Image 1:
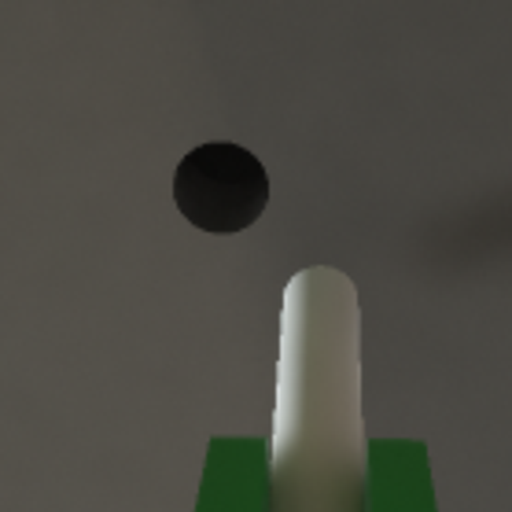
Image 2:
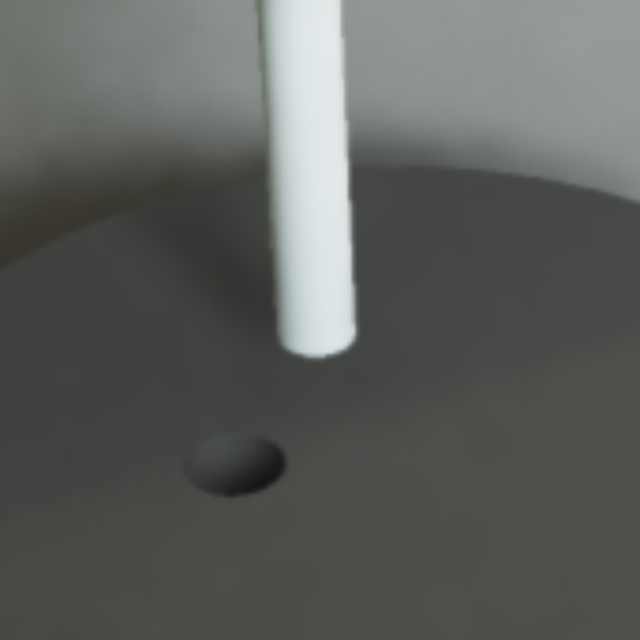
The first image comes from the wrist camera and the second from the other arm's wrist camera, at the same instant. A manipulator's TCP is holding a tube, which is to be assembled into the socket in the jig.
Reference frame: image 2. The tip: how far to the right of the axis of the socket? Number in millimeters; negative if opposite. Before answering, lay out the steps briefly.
Tip at [316, 333], socket at [234, 464]
Gap along the axis ≈ 6.1 mm
Pushed straight in, it lands at [320, 391]
Its miss has a component of 90.4 px to the right
Scale that way ≈ 11.87 px/mm
Offset = 90.4 / 11.87 = 7.6 mm
So: 7.6

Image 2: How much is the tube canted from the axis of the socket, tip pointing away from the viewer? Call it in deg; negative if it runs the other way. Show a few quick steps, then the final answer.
If it were straight, the tube would be seen about 55° from end-on
It's seen about 55° from end-on
Its rear end leans 55 - 55 = 0°
So: 0

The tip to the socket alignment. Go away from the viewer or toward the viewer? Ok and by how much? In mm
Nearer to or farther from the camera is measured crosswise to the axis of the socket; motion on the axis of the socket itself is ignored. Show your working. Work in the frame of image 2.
Image 2: tip at [316, 333], socket at [234, 464]
Image 1: tip at [320, 301], socket at [220, 188]
Let g be the gap along the axis, d the offset away from image 2's camera, and s the offset to the right in image 2
s ≈ 7.6 mm
In image 2 it looks 10.6 mm out along the axis: 0.8 g + 0.6 d - 0.01 s = 10.6
In image 1 it looks 10.4 mm across the axis (right is positive): 0.99 d + 0.12 s = 10.4
Solving: g = 6.2 mm, d = 9.6 mm
So: 9.6 mm toward
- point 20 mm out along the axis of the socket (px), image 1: [206, 262]
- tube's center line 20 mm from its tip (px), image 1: [318, 392]
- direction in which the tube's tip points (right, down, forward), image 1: [-0.01, -0.38, 0.92]
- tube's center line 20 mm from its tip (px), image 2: [305, 130]
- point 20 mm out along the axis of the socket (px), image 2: [217, 264]
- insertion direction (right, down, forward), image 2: [-0.05, 0.76, 0.65]
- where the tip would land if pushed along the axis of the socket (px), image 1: [321, 277]
